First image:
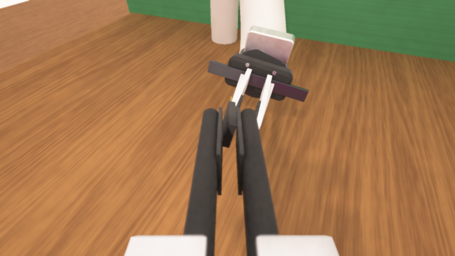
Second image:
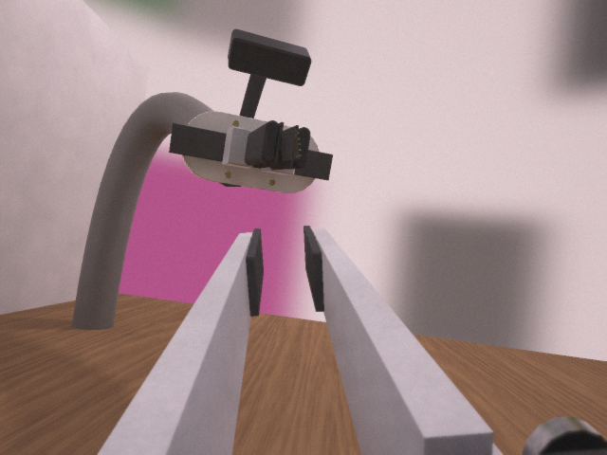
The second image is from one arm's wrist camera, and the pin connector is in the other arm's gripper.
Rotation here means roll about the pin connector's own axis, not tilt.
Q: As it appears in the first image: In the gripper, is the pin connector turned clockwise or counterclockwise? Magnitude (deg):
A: 15.0° clockwise
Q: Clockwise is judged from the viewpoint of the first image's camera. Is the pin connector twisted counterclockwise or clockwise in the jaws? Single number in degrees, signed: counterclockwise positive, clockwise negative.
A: -15.0
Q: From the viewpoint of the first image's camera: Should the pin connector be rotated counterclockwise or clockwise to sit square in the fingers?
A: counterclockwise
